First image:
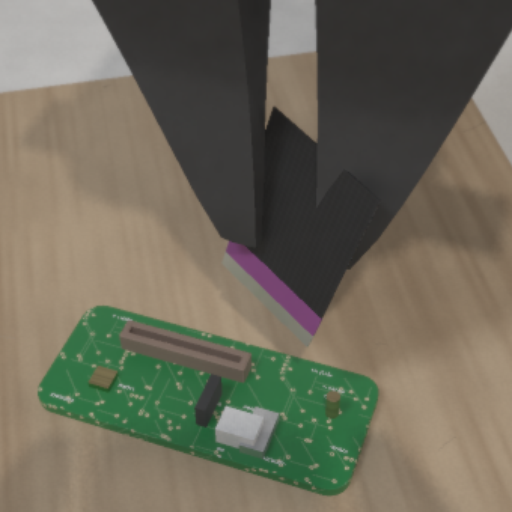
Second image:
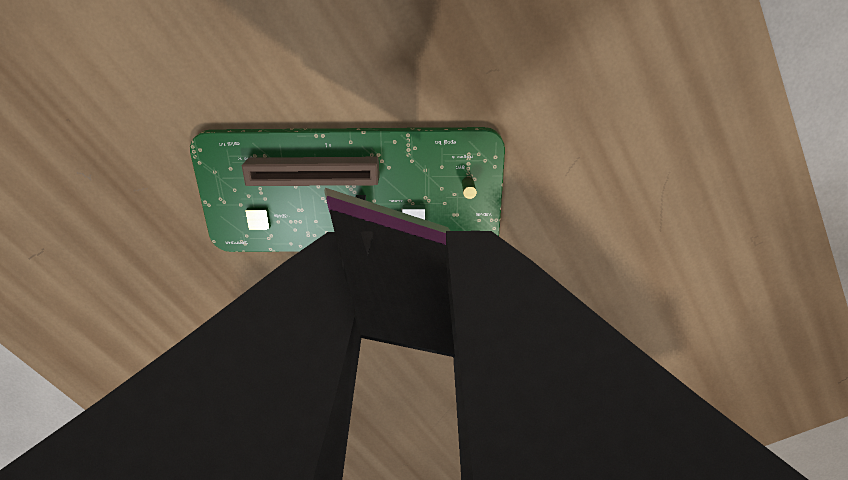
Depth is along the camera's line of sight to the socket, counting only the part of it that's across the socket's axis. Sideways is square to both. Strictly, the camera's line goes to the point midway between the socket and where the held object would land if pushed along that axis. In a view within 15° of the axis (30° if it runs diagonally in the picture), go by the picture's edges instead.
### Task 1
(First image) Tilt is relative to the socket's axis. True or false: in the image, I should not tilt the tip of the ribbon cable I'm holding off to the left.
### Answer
True

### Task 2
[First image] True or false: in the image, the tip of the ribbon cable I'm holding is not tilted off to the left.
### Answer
False

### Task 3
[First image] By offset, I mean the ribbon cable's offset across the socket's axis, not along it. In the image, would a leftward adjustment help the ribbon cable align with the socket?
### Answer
Yes

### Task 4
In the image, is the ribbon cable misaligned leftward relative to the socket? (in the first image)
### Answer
No

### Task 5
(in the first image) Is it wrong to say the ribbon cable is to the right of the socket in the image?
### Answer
No

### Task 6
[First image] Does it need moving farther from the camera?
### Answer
Yes.

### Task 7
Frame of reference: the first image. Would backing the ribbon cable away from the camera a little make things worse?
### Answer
No

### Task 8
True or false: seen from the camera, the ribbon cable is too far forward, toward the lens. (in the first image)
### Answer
True

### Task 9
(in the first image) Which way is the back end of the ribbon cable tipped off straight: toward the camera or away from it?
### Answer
The back end is tipped toward the camera.

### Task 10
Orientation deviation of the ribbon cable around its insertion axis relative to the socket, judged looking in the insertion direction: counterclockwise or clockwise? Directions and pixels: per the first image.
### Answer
clockwise

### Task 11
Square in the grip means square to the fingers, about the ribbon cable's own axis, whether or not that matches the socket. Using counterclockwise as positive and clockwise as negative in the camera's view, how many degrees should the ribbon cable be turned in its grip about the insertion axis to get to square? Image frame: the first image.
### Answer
+25°
